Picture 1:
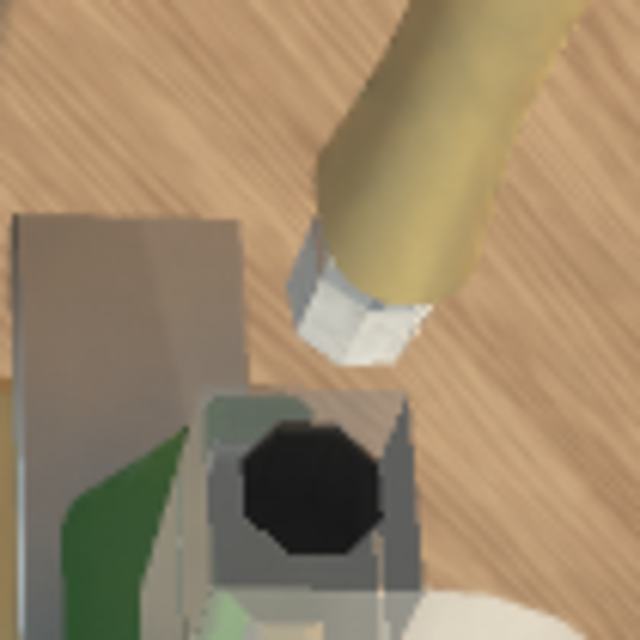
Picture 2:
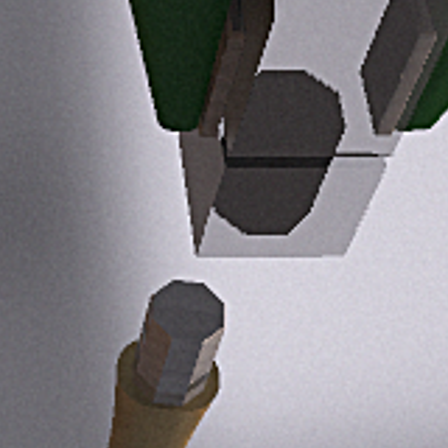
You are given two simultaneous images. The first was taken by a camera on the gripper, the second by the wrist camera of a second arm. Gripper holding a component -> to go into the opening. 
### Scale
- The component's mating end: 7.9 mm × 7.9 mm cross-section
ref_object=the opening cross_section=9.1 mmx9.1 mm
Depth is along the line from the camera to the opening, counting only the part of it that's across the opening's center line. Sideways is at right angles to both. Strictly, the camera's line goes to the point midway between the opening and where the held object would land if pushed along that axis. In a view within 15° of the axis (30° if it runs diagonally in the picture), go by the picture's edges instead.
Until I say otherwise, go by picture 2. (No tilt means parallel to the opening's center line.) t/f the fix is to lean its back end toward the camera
false
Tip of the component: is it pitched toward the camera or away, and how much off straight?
Away, 2°
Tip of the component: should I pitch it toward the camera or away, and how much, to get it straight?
Toward, 2°
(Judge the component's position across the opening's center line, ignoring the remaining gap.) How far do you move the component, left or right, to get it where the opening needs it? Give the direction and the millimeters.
3 mm right
